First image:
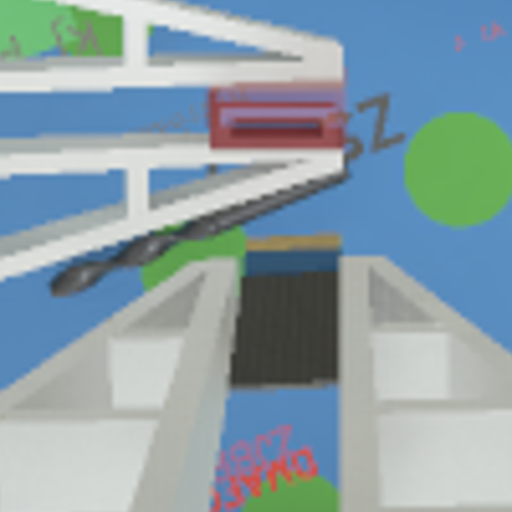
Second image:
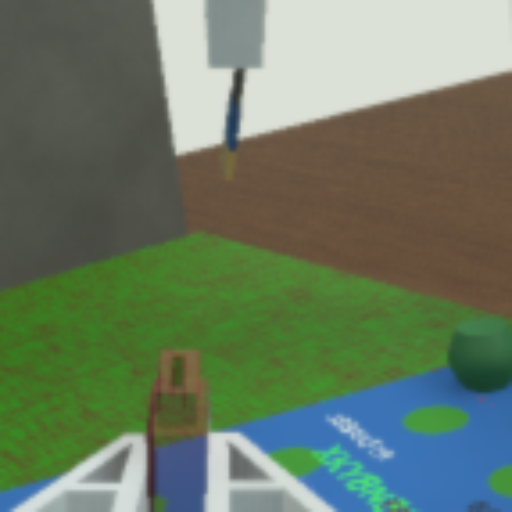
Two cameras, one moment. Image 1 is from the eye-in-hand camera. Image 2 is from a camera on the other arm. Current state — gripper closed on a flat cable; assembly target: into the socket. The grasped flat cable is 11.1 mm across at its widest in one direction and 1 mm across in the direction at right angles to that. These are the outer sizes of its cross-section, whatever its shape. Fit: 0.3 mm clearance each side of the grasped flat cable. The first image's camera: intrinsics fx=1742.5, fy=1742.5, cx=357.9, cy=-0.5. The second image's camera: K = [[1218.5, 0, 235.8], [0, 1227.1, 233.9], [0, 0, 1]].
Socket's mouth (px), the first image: (275, 128)
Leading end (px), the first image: (294, 239)
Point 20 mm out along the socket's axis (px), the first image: (269, 162)
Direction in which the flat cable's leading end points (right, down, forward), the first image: [-0.01, -0.27, 0.96]
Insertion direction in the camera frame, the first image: [-0.01, -0.13, 0.99]
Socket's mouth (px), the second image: (177, 370)
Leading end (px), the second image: (226, 169)
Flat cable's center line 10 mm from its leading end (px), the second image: (235, 98)
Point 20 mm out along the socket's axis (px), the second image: (174, 236)
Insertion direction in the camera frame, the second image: [0.01, 0.96, 0.29]
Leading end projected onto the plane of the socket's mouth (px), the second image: (228, 361)
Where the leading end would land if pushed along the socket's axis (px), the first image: (300, 182)
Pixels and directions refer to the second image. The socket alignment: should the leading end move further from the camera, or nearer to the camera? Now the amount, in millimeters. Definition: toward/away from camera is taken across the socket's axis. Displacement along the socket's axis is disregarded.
Nearer, 3.1 mm
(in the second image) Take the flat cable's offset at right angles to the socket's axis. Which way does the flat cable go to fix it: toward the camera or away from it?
Toward the camera, 3.1 mm.
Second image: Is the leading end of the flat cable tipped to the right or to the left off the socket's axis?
Left
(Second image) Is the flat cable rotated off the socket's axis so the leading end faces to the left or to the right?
Left
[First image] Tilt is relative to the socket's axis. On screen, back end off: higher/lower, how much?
Lower, 8°
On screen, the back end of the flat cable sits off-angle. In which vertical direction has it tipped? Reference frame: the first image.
Down
